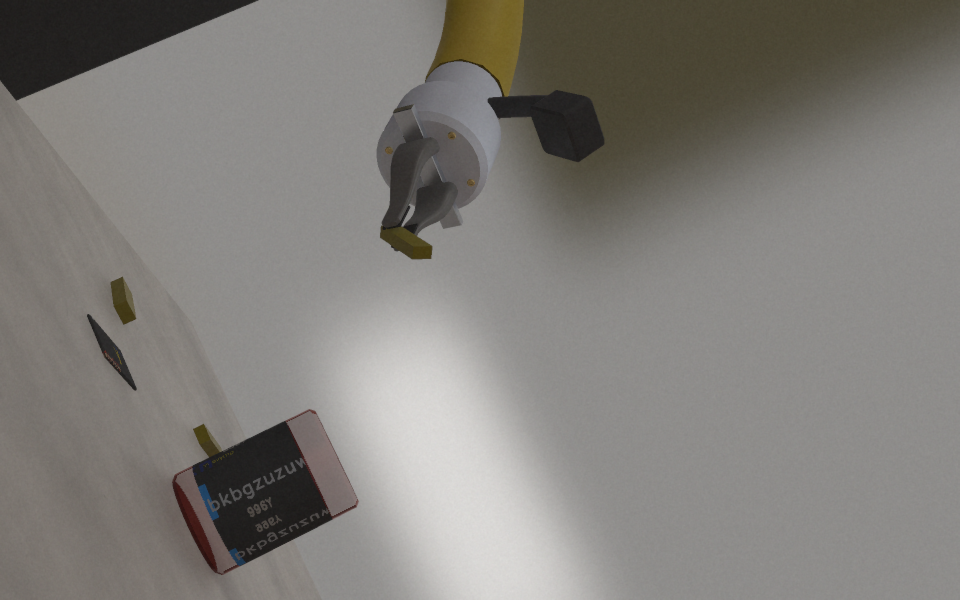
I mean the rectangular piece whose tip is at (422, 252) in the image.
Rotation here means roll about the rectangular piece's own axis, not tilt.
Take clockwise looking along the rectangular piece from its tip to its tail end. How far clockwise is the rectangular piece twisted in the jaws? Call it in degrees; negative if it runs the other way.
30

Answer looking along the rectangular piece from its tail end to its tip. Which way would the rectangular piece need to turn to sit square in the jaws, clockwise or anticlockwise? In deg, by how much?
30 degrees clockwise

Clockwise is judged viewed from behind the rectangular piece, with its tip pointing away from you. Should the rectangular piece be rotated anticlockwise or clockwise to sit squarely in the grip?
Clockwise

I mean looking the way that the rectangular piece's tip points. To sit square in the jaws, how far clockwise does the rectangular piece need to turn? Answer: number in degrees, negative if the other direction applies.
30
